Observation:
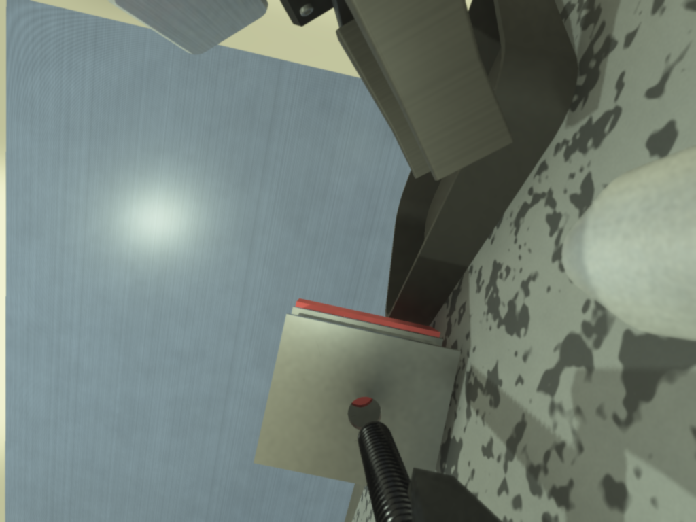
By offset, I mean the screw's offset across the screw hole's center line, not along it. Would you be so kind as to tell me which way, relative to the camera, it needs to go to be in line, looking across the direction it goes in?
Toward the camera
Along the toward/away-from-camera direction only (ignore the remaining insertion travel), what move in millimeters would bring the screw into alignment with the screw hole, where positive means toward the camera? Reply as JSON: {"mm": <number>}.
{"mm": 1.0}
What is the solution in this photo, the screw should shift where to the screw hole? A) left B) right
A
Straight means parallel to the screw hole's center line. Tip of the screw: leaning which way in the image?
Left
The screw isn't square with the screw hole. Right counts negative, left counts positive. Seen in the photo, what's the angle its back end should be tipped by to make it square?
2°
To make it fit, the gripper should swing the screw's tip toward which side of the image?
Right
